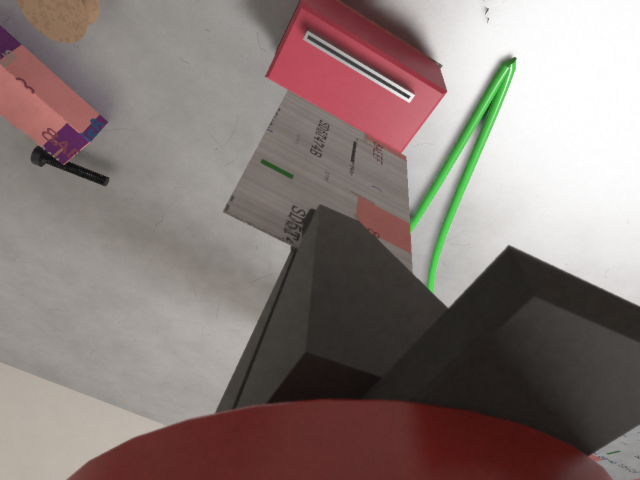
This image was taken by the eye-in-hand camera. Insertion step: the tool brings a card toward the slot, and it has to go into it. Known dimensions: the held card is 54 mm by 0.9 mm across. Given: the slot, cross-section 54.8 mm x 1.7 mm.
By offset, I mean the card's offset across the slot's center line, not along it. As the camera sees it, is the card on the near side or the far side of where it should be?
the far side

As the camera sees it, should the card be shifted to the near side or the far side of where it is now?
the near side

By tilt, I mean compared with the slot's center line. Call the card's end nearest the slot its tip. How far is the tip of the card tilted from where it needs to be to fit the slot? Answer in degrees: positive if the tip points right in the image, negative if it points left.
+2°

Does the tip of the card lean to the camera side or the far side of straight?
It leans to the far side, by 2°.

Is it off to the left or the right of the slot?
left

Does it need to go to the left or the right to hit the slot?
right

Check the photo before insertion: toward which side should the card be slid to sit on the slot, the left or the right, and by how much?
The right, 3 mm
